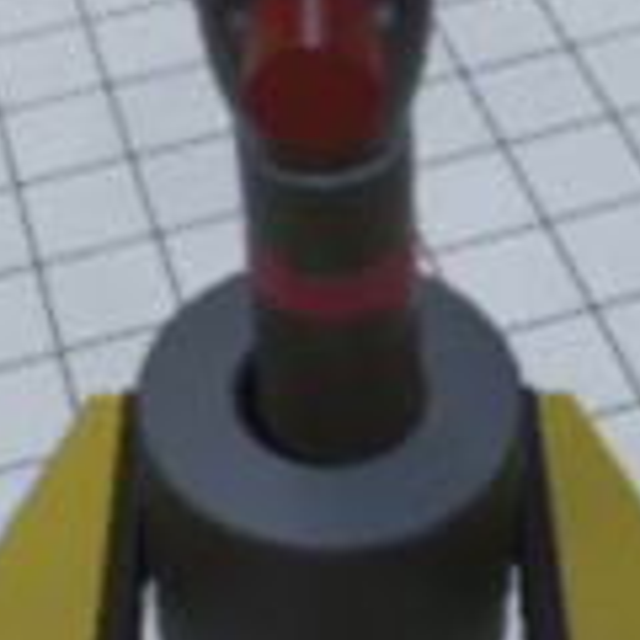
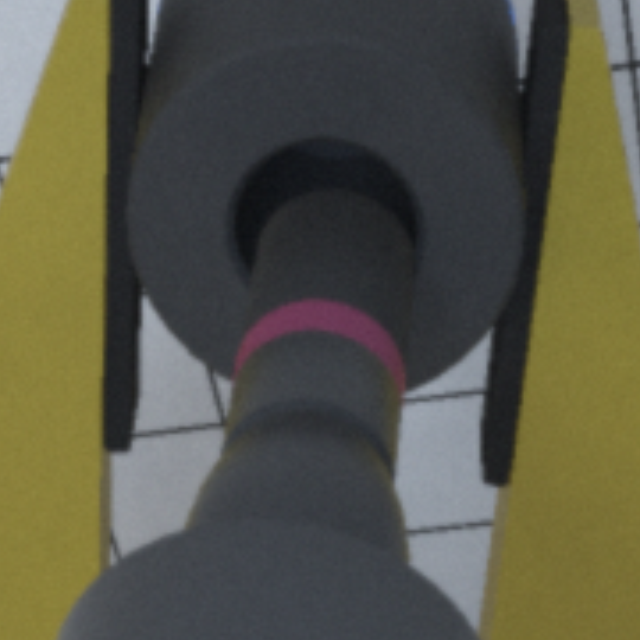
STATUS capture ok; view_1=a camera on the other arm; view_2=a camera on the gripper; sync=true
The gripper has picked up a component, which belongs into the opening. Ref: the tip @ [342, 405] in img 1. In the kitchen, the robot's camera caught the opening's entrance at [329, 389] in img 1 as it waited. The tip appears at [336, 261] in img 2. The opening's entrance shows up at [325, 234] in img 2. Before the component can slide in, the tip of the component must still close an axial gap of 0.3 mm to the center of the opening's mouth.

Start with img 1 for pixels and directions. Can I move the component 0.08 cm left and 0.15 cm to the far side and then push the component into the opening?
No. Swing the component's back end 2.4° right, pivoting on its tip. Then make that move, and guide it straight in.
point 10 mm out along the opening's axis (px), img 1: [328, 278]
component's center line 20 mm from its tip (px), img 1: [326, 168]
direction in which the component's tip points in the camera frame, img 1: [0.05, 0.77, 0.64]
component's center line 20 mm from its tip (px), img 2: [311, 443]
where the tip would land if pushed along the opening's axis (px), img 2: [336, 258]
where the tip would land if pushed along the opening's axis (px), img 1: [342, 408]
